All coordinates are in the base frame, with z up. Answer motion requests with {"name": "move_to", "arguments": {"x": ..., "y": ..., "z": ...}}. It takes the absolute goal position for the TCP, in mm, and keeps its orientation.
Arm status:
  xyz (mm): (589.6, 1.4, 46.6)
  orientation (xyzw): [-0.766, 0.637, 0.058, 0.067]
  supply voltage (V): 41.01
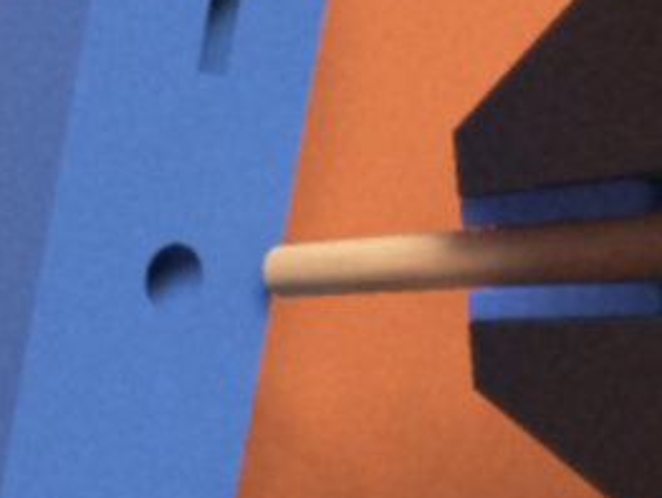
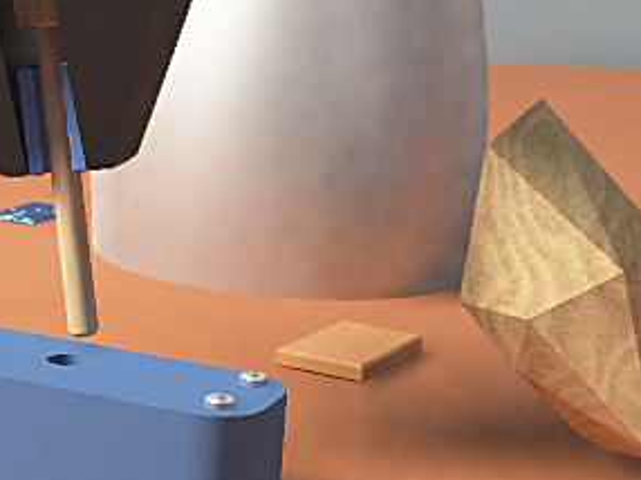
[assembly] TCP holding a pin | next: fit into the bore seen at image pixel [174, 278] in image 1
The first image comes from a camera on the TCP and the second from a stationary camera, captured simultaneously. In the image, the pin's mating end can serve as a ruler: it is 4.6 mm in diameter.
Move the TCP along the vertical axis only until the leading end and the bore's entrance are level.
{"name": "move_to", "arguments": {"x": 589.6, "y": 1.4, "z": 45.2}}
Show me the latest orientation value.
[-0.766, 0.637, 0.058, 0.067]
